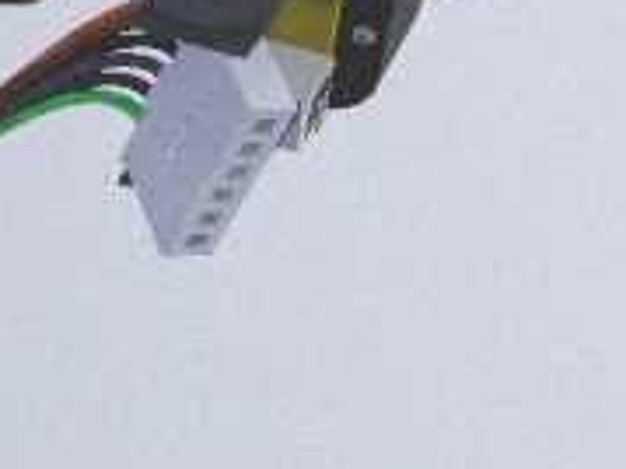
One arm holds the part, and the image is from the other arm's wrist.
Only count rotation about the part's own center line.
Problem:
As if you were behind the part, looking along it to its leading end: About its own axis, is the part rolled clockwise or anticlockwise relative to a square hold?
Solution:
anticlockwise
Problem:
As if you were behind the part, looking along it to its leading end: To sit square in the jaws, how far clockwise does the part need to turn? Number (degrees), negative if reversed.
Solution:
17
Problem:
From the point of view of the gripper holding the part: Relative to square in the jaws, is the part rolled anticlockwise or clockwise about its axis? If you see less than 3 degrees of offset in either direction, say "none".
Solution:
anticlockwise
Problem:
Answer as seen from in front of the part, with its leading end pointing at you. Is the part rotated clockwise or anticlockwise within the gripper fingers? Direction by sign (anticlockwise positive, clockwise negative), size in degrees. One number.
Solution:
-17
